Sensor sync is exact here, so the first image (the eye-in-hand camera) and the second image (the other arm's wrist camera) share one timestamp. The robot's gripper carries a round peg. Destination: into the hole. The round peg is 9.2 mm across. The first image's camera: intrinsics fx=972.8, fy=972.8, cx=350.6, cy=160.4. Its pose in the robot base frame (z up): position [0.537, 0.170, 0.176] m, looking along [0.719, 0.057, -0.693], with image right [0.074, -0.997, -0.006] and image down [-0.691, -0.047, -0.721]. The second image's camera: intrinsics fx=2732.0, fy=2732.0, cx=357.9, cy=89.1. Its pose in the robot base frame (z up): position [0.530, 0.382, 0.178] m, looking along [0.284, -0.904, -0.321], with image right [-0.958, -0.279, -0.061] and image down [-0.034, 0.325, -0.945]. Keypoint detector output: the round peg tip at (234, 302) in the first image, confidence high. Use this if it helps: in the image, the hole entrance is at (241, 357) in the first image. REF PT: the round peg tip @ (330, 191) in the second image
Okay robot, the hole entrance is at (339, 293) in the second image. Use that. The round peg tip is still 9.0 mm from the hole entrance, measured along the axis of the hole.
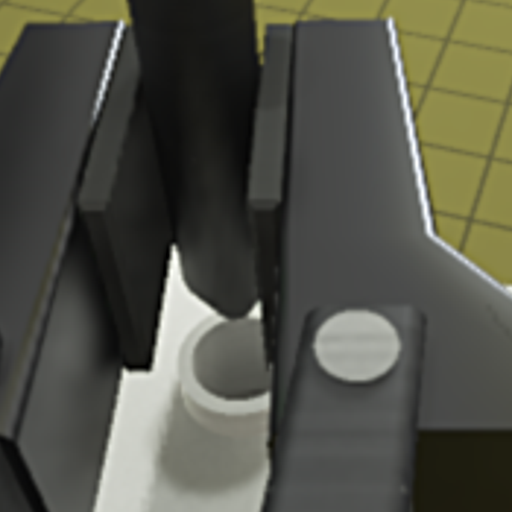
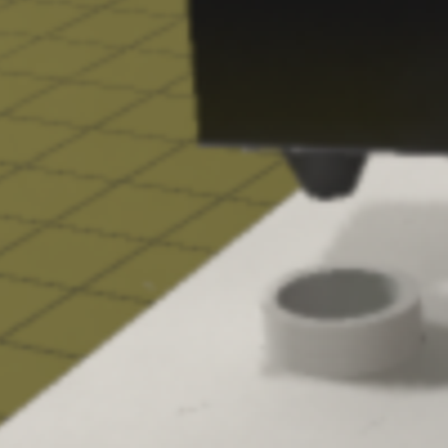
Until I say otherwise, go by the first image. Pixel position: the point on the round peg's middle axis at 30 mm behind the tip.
(199, 59)
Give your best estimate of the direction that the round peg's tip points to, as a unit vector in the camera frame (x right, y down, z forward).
[0.01, 0.72, 0.69]
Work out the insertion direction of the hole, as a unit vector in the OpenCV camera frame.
[0.01, 0.72, 0.69]
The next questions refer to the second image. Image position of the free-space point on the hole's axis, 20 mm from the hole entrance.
(323, 61)
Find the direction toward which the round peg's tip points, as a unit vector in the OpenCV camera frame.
[0.06, 0.95, 0.32]
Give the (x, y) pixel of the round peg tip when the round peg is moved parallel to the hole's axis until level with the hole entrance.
(337, 293)
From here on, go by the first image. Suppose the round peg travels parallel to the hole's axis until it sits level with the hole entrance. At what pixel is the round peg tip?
(242, 355)
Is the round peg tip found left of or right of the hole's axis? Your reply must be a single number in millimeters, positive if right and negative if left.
0.1
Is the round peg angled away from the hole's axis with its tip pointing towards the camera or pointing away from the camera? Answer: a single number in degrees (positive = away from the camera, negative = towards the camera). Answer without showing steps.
0
